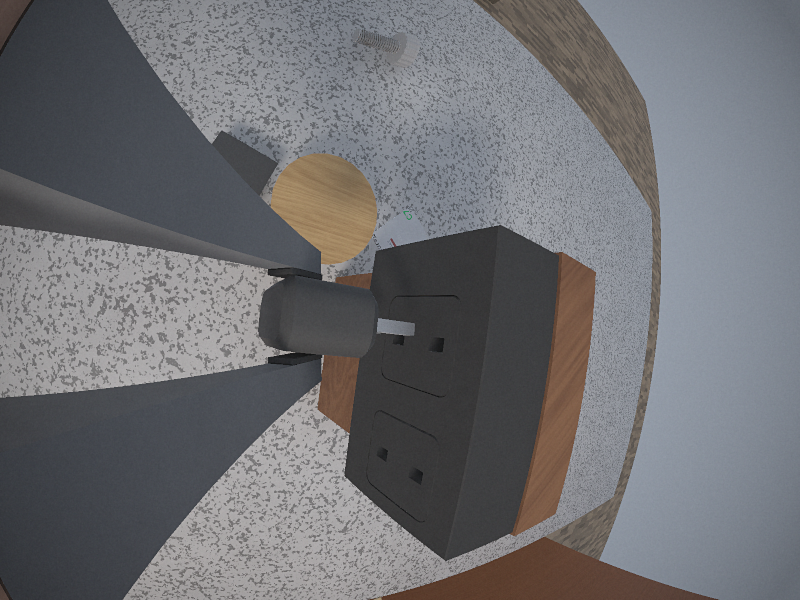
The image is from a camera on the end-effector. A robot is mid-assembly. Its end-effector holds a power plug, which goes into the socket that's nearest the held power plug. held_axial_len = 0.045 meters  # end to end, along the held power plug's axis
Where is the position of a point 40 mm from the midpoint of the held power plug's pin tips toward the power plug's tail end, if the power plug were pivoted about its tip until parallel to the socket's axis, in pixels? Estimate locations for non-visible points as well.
(284, 312)
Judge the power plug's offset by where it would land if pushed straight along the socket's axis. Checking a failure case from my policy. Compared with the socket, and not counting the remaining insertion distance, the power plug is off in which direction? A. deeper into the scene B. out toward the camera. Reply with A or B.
A
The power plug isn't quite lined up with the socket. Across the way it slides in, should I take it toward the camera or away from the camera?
toward
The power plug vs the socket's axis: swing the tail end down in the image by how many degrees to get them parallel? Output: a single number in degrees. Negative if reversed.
-1.1
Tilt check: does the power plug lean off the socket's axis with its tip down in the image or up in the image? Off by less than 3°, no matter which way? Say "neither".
neither
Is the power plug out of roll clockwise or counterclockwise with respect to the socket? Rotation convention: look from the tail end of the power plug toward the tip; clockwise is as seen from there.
Counterclockwise
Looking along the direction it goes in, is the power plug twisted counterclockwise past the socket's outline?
Yes.
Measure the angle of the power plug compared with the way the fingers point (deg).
44.5°
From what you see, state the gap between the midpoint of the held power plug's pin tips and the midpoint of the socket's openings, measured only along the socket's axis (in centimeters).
0.66 cm
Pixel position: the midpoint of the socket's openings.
(416, 341)
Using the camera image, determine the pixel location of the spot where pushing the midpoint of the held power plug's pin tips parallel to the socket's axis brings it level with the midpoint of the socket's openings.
(407, 331)
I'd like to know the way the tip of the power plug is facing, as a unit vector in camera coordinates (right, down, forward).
[0.84, 0.15, 0.53]
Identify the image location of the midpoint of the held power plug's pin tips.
(392, 329)
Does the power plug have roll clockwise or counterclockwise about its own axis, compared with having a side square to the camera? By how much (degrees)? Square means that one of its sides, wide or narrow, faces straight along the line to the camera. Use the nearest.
Counterclockwise, 3.2°
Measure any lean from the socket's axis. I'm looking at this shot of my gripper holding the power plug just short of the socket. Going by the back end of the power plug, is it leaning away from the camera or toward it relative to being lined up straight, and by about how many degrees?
Away from the camera, 2.3°
